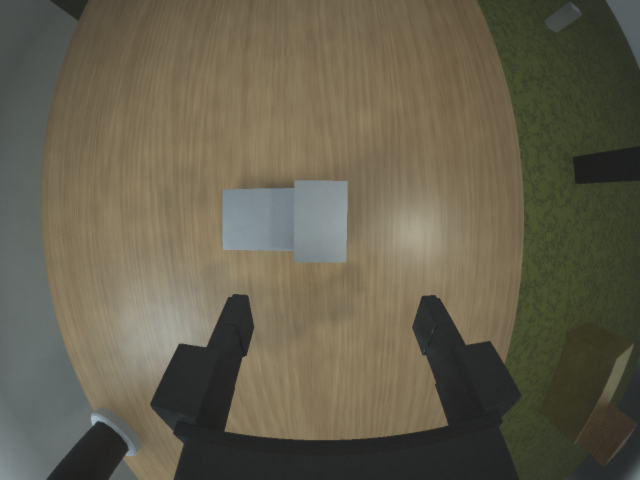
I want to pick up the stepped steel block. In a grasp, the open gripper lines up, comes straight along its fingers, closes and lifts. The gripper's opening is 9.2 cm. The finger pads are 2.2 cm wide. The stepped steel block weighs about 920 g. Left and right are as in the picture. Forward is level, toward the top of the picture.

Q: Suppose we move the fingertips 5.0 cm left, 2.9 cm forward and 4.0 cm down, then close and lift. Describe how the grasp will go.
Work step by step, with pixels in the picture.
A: Open fingertips: (197, 248) and (326, 251)
Their height above the table: 2.9 cm
Way in: a finger hits the stepped steel block at (328, 262).
Answer: A finger hits the stepped steel block on the way in.

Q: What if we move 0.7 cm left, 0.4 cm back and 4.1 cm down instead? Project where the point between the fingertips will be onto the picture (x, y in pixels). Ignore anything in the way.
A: (322, 297)
